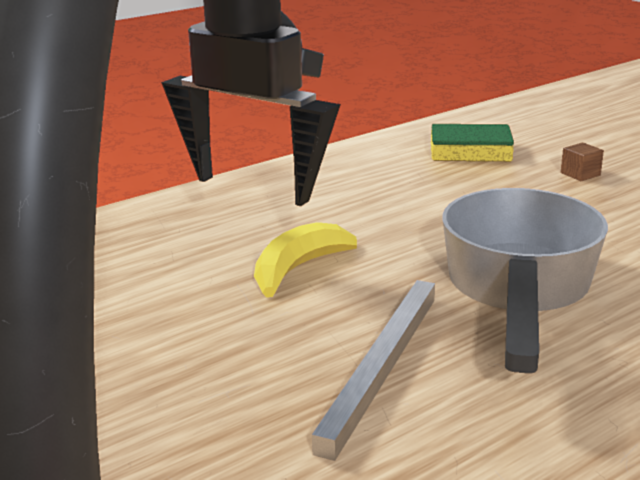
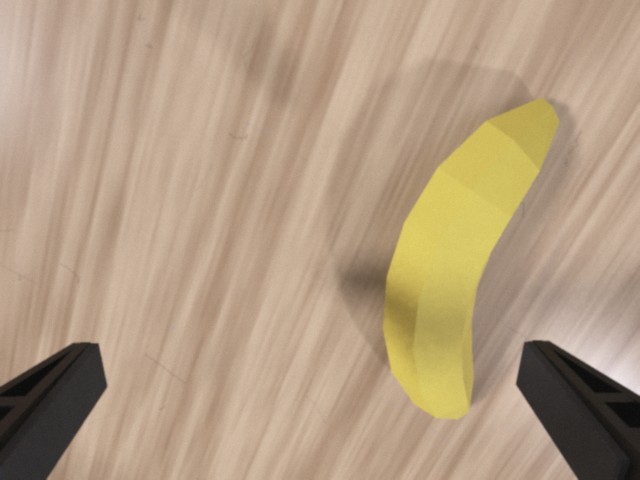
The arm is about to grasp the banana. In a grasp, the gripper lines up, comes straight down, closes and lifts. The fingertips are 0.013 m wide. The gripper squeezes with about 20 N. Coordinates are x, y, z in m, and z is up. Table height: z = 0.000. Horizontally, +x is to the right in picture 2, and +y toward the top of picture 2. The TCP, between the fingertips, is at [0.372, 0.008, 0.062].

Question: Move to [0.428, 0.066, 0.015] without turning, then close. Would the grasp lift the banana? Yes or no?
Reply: No
